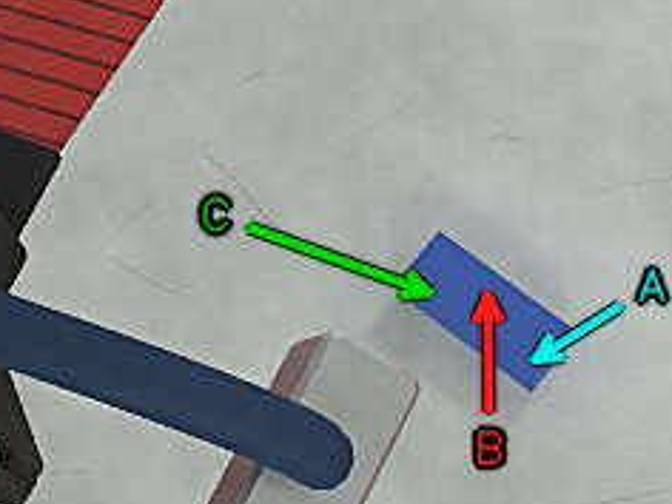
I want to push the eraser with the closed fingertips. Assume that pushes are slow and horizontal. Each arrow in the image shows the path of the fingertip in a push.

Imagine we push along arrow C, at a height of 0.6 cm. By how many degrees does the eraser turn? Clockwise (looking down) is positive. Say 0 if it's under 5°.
0
